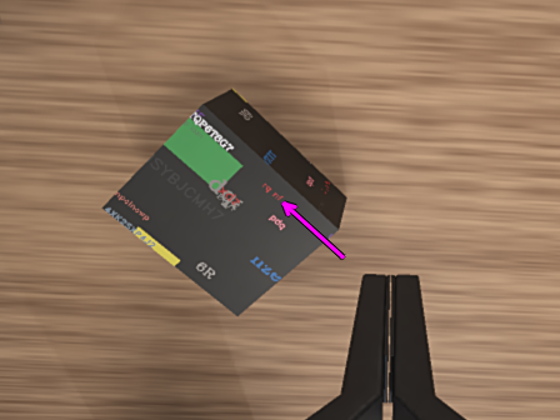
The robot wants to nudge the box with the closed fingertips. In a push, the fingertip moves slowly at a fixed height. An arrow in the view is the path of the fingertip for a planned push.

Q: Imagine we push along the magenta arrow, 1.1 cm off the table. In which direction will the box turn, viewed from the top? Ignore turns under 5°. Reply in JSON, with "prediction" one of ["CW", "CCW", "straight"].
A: {"prediction": "CCW"}
